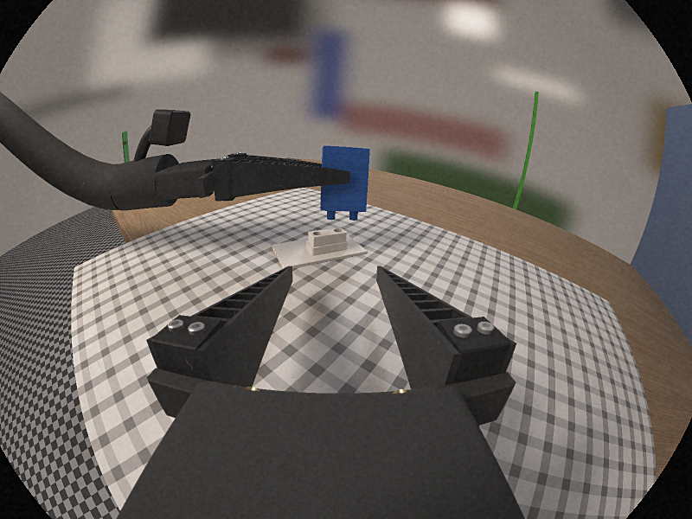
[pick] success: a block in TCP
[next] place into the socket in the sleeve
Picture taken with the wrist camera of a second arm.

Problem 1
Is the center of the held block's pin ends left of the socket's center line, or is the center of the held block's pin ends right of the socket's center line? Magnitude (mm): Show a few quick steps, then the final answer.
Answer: Leading end at (342, 219), socket at (327, 232)
Gap along the axis ≈ 11.6 mm
Pushed straight in, it lands at (341, 229)
Its miss has a component of 13.2 px right
Scale that way ≈ 0.98 px/mm
Offset = 13.2 / 0.98 = 13.5 mm
So: Right, 13.5 mm
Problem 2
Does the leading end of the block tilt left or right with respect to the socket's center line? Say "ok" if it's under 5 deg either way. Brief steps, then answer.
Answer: Leading end at (342, 219)
50 mm back along its center line: (344, 170)
If it were straight, that would be at (346, 170)
The difference has a component of 1.7 px left
At about 1.04 px/mm, that's 1.7 / 1.04 = 1.6 mm
Its upper end leans asin(1.6 / 50) = 2° that way, so its leading end points right
So: ok
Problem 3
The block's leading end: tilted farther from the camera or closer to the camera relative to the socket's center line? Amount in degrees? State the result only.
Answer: Closer, 10 deg
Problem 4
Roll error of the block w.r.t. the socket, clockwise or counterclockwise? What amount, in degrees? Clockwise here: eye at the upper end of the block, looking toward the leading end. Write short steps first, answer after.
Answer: Across its leading end, its midline runs from (326, 219) to (357, 219)
Matched to the socket, that would run from (328, 220) to (355, 218)
So it's rolled about 21° clockwise
So: Clockwise, 21 deg
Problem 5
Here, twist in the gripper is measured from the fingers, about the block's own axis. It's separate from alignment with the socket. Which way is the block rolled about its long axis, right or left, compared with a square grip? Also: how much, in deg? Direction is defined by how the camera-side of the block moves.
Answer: 0 deg
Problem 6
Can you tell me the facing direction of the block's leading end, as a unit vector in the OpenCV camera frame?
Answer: [-0.04, 0.94, 0.34]
